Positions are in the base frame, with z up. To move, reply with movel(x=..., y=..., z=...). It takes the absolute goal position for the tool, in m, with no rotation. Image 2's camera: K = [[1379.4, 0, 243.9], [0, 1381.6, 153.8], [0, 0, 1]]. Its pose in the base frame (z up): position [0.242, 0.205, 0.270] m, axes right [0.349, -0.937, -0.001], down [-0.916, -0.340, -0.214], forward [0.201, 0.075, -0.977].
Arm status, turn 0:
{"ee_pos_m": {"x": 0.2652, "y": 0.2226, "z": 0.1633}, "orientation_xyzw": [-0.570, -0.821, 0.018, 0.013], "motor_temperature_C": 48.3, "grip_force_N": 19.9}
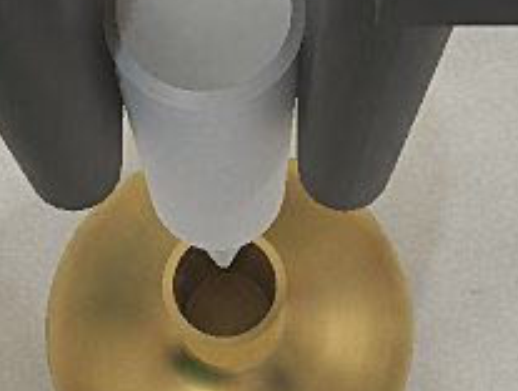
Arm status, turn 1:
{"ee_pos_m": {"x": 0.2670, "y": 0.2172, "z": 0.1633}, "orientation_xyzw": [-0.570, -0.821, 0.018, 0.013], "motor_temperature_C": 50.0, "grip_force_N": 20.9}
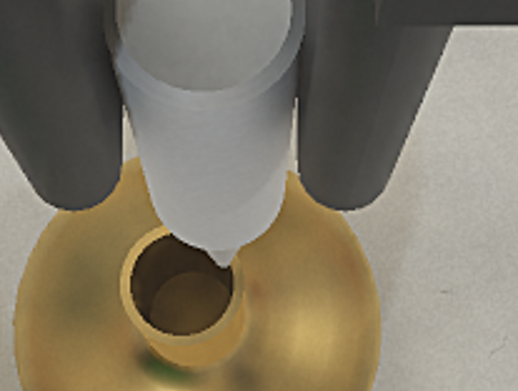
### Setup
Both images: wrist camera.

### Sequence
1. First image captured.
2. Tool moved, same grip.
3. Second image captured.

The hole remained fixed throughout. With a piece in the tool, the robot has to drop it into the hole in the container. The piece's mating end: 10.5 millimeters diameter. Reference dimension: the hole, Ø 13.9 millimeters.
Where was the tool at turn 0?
{"x": 0.2652, "y": 0.2226, "z": 0.1633}
